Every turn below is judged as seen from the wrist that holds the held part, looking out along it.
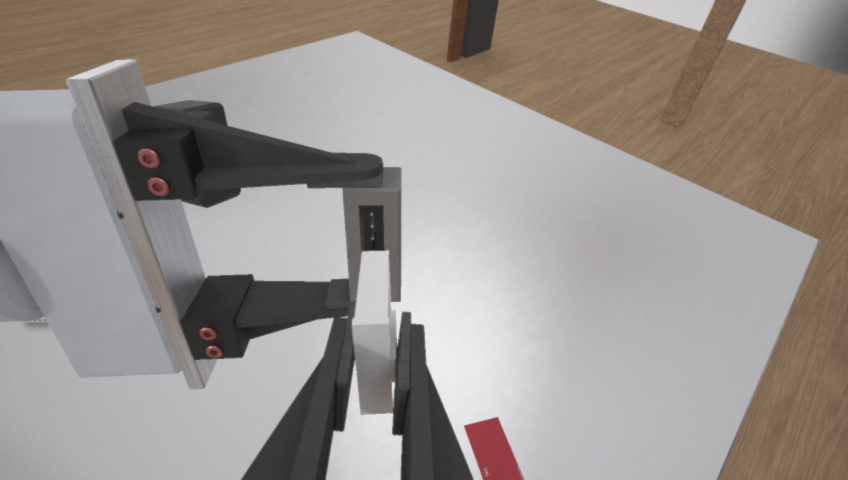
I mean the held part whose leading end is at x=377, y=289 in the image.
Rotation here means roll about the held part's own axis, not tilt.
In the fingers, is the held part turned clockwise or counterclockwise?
counterclockwise
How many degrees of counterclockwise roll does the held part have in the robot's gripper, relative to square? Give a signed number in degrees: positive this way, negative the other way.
7
